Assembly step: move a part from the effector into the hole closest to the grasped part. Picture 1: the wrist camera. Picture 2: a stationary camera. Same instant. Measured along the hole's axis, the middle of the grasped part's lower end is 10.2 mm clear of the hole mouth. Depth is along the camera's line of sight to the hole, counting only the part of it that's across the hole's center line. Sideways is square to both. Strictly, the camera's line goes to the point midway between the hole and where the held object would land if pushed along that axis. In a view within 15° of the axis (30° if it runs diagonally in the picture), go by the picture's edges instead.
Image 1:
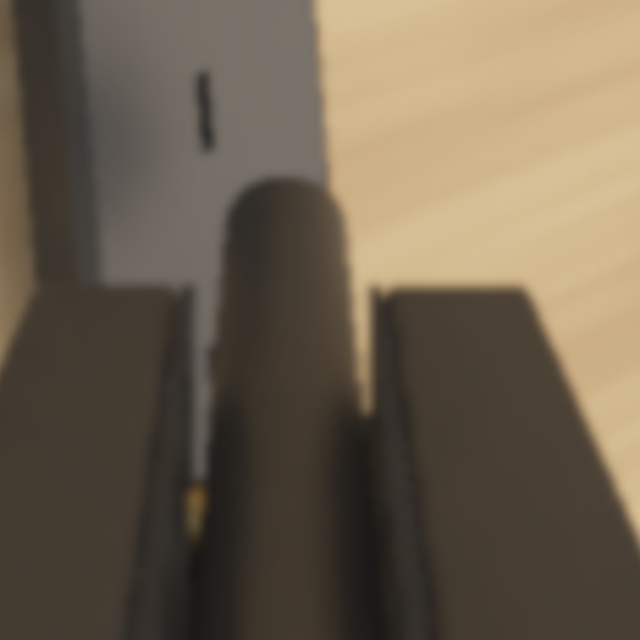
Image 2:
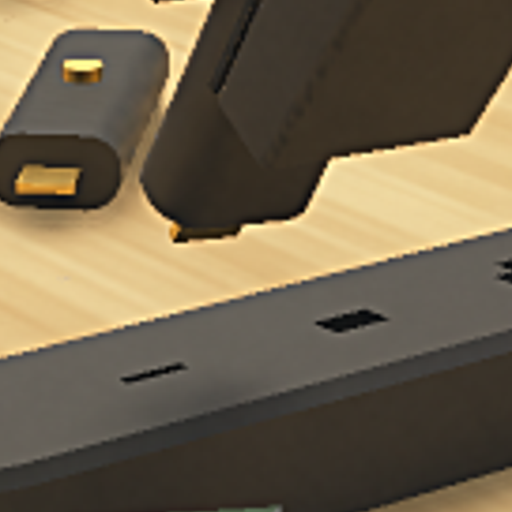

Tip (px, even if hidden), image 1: (281, 237)
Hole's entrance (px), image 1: (205, 112)
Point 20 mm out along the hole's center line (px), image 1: (364, 238)
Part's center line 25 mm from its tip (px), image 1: (281, 538)
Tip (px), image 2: (202, 236)
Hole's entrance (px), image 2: (153, 373)
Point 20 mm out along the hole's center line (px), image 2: (155, 120)
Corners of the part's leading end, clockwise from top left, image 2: (167, 235), (232, 228), (237, 237), (172, 243)
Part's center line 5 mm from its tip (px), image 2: (223, 190)
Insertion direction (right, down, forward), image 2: [0.03, 0.94, 0.35]
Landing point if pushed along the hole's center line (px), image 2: (201, 361)
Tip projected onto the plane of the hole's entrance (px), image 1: (208, 173)

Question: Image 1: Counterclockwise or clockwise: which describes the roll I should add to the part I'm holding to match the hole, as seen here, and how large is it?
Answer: Counterclockwise, 10°.

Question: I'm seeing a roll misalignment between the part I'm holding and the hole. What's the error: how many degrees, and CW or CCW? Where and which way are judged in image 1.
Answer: 10° CW

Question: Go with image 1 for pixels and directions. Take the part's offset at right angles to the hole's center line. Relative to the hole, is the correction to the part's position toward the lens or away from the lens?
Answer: Toward the lens

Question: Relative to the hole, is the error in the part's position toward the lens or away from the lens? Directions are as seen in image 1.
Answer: Away from the lens

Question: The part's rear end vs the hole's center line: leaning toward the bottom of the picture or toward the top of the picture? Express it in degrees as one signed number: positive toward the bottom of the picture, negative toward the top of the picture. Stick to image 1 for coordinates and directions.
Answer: 22

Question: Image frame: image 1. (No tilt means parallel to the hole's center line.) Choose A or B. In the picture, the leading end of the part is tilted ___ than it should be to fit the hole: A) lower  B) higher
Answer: B

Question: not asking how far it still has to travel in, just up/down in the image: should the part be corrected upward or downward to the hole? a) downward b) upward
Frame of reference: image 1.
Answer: b

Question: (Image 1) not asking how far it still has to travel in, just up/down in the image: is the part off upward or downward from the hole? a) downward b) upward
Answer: a

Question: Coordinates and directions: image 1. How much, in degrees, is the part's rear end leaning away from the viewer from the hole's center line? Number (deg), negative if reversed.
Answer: -23

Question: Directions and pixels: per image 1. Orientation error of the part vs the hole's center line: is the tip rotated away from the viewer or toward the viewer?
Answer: Away

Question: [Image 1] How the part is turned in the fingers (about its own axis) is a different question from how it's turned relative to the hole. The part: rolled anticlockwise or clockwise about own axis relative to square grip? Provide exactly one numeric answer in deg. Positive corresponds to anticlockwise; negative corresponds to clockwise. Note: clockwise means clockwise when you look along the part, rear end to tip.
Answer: -5
